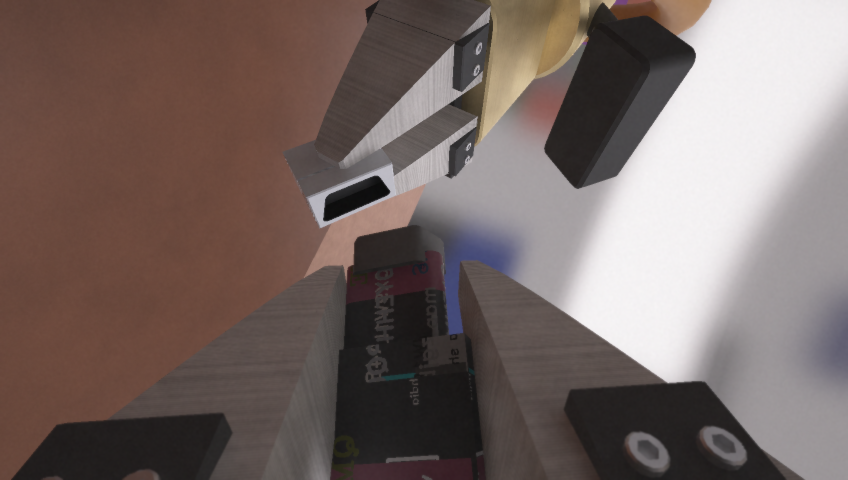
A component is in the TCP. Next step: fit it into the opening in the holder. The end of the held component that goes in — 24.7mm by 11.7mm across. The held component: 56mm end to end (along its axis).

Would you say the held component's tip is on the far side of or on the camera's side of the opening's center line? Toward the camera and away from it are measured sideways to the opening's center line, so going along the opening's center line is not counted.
Camera's side

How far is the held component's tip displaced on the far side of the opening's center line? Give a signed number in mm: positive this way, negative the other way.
-12.9
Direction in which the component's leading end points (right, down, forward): [-0.07, -0.88, 0.46]
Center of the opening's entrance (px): [355, 196]
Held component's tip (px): [393, 240]
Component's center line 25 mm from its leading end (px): [395, 333]

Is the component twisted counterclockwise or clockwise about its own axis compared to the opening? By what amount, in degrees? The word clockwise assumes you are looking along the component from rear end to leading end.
19° counterclockwise

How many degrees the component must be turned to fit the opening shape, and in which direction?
19° clockwise
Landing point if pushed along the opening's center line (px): [348, 168]

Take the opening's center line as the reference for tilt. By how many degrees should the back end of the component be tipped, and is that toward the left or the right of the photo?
27°, toward the right.

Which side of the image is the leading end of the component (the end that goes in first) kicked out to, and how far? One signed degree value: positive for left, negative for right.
-27°
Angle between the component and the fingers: 31°
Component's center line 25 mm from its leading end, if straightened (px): [442, 316]
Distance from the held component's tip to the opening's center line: 13.2 mm
